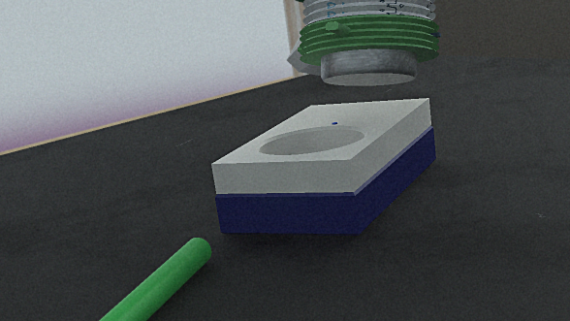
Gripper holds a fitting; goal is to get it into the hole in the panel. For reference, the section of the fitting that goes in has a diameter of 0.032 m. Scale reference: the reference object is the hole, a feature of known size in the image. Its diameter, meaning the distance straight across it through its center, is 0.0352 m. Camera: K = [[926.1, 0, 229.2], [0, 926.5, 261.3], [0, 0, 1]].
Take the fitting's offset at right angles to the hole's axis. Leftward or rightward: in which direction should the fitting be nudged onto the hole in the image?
Leftward

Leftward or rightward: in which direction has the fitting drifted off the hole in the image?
Rightward

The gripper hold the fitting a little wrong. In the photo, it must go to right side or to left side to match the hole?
Left side

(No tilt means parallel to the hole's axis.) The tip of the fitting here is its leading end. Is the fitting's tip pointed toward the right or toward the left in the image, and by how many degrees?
Toward the left, 7°

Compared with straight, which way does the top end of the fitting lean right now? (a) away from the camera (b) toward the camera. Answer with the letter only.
a

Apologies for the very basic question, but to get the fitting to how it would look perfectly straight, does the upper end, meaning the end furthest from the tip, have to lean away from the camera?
No

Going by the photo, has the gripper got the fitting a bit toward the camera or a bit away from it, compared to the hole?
A bit away from the camera, 12.0 mm.
